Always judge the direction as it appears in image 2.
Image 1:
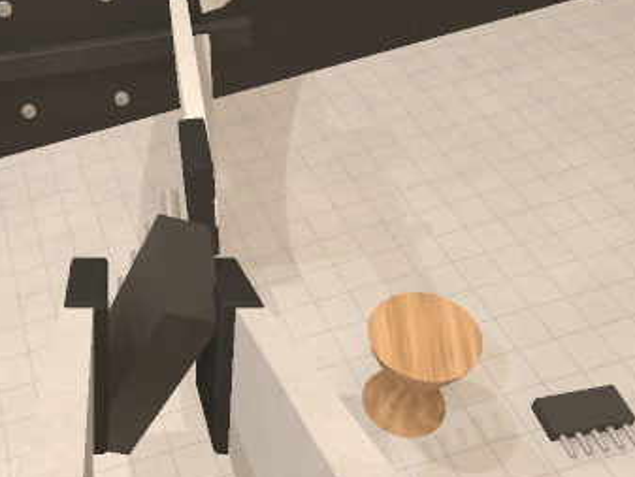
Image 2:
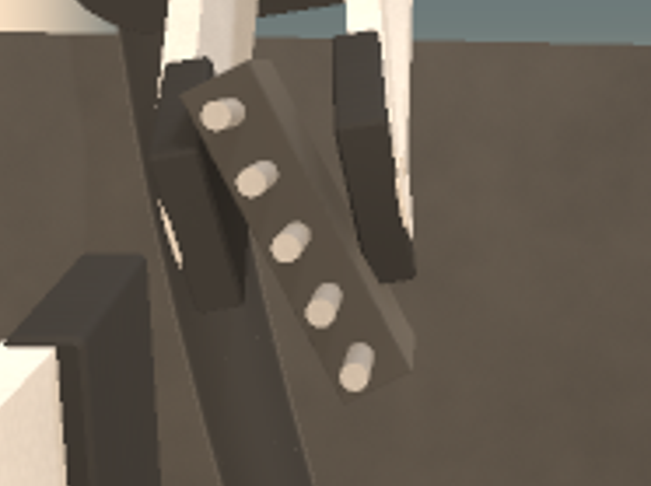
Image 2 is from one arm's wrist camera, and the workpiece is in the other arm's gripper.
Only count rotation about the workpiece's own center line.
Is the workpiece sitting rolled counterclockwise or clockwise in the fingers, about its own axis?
counterclockwise
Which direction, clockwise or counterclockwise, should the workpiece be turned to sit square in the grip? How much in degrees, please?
18 degrees clockwise
